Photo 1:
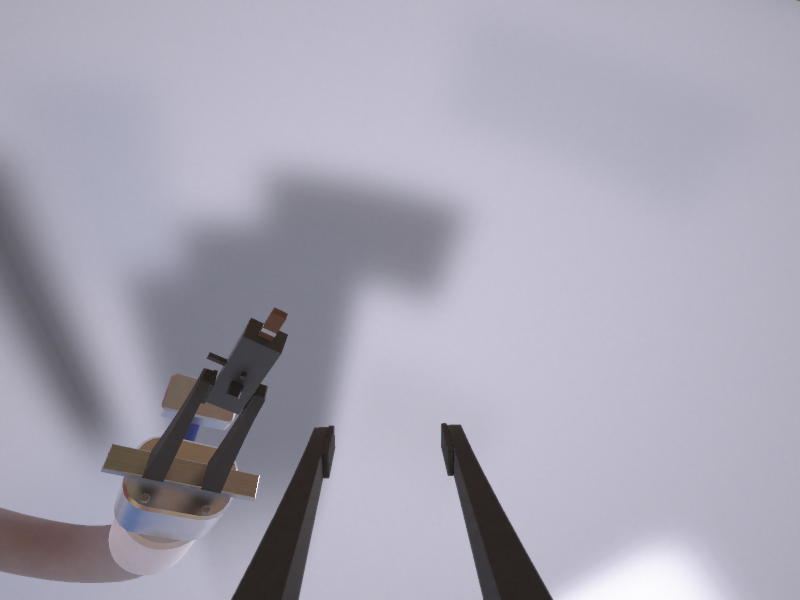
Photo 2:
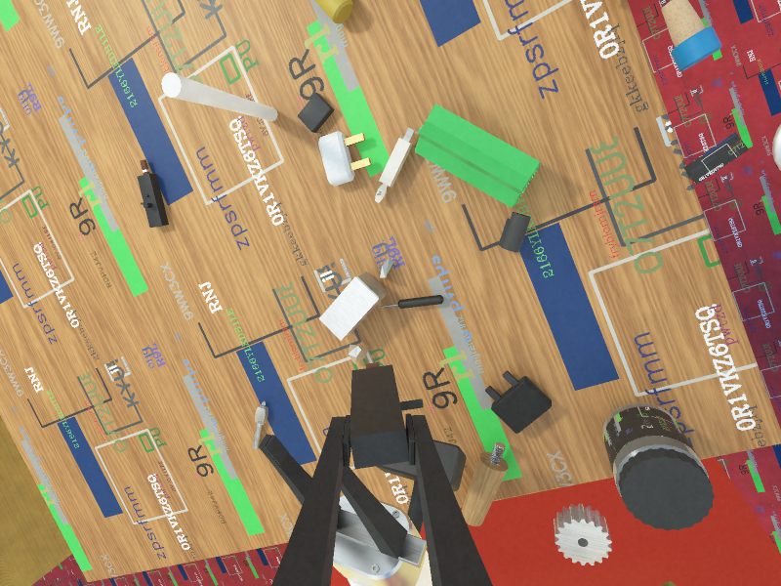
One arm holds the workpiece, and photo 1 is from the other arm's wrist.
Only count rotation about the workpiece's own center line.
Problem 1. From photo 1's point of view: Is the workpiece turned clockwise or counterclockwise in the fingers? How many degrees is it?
7° clockwise
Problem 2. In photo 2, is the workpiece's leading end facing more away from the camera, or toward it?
Away
